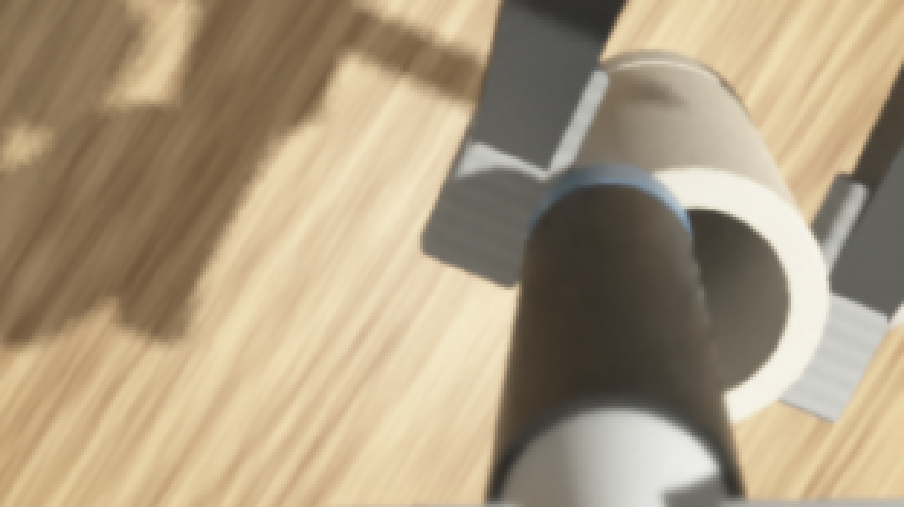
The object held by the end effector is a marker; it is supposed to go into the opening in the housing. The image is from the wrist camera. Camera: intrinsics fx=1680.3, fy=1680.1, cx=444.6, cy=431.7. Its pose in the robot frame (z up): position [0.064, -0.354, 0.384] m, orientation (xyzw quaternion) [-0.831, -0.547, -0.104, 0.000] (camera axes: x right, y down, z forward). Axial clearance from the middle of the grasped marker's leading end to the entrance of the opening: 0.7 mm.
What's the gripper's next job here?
Tilt the marker's tail end 4.8° away from the camera, pivoting on its leading end. Shift the marker 6 mm right and 8 mm away from the camera. Then push it straight in.

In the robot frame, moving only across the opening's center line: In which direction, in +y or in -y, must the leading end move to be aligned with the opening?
+y

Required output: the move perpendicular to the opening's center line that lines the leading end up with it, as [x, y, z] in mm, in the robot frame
[8.7, 4.6, -0.5]

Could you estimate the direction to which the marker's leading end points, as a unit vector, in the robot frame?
[-0.13, 0.33, -0.94]

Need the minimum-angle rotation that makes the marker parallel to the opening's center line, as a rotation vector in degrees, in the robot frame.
[-1, 5, 2]
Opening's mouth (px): (684, 307)
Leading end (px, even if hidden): (608, 241)
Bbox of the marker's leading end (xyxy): [537, 172, 679, 309]
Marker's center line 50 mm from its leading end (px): (612, 437)
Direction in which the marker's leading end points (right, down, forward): [0.08, -0.35, 0.93]
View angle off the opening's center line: 21.5°
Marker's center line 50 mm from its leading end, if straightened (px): (649, 491)
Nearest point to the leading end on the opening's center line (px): (685, 310)
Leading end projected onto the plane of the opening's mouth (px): (607, 239)
